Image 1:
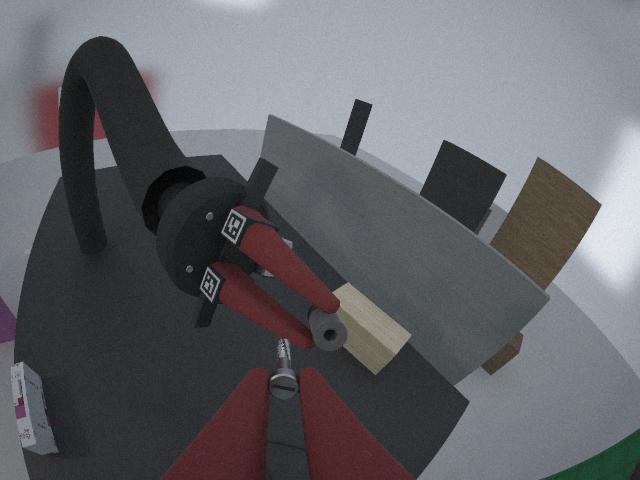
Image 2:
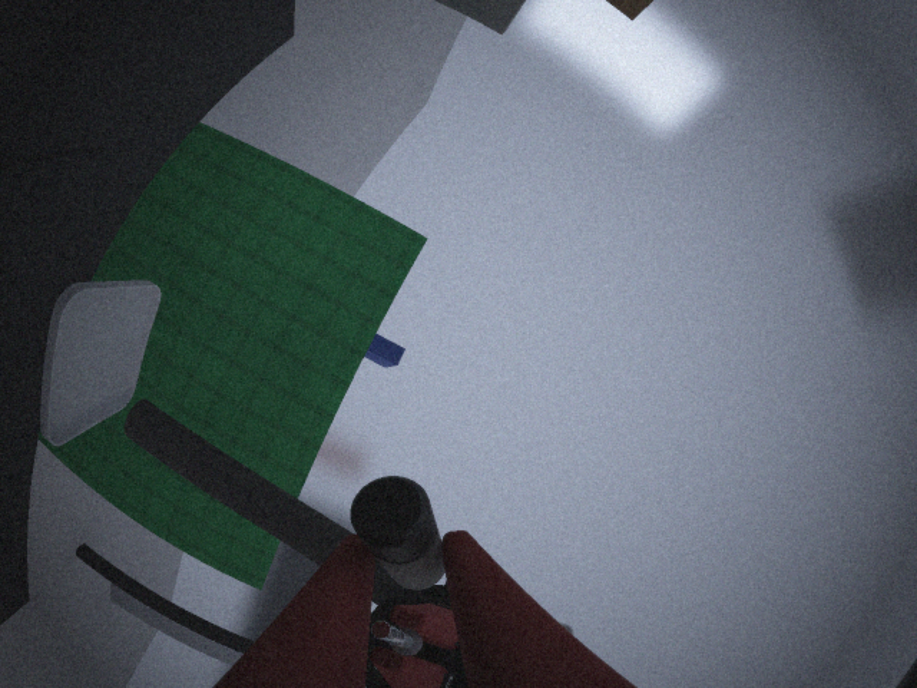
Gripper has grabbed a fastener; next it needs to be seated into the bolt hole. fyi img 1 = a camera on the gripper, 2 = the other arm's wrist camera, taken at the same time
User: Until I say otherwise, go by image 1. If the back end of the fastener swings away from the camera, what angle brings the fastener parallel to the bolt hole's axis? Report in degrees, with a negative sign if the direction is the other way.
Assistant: 0
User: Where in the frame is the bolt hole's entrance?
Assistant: (330, 336)
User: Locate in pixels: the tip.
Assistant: (283, 343)
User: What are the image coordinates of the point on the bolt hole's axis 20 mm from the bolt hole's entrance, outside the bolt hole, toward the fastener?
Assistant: (340, 357)
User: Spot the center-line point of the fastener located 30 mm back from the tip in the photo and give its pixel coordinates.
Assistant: (283, 382)
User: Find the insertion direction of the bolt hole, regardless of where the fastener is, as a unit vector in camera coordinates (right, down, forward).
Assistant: [-0.13, -0.01, 0.99]
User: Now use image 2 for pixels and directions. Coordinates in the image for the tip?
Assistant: (380, 629)
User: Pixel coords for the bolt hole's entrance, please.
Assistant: (417, 562)
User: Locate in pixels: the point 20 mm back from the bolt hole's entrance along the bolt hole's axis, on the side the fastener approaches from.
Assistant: (428, 582)
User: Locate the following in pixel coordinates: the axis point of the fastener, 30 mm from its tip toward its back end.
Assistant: (405, 641)
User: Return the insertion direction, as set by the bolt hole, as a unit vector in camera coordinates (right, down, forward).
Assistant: [-0.07, -0.79, -0.61]
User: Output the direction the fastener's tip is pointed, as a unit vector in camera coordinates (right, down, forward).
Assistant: [-0.07, -0.79, -0.61]
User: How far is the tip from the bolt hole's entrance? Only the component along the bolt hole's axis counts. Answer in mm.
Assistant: 1 mm
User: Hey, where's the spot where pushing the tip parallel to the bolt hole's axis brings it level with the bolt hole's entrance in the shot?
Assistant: (379, 628)
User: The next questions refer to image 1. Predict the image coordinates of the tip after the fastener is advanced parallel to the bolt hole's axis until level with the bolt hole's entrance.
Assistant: (283, 342)
